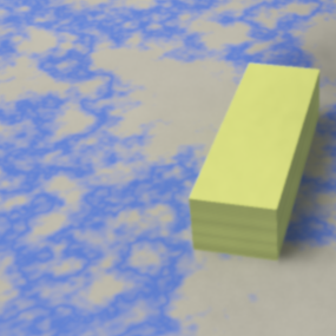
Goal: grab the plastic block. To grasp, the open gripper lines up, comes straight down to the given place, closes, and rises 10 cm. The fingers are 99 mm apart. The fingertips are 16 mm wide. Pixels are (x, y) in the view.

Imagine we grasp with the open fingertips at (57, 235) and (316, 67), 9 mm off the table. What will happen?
It slips out as the fingers close.
